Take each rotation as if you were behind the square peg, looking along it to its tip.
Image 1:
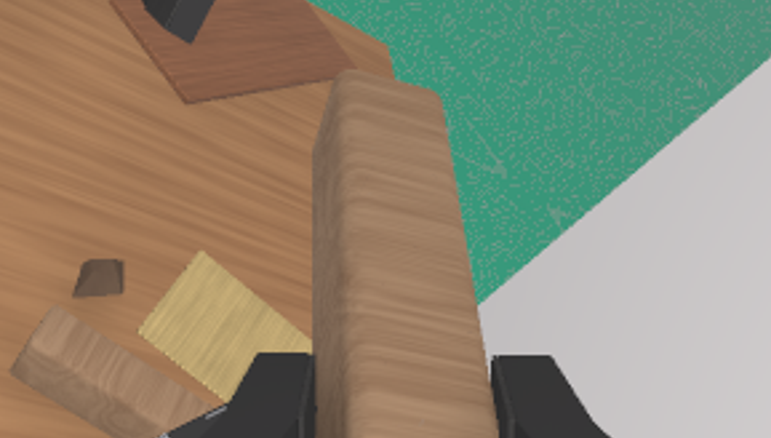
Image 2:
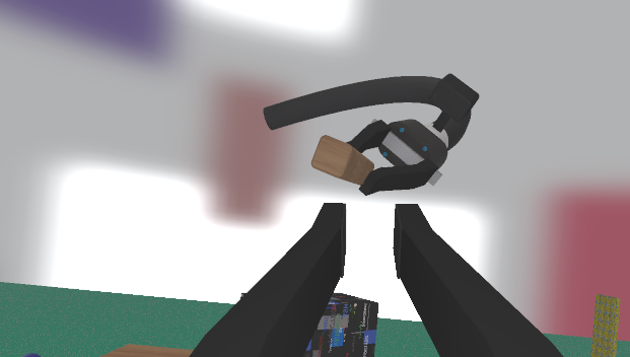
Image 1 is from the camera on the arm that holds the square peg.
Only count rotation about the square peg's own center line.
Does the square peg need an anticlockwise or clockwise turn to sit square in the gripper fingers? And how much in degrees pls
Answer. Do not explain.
18° anticlockwise

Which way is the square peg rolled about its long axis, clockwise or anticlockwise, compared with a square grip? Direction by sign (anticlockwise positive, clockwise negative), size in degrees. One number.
-18
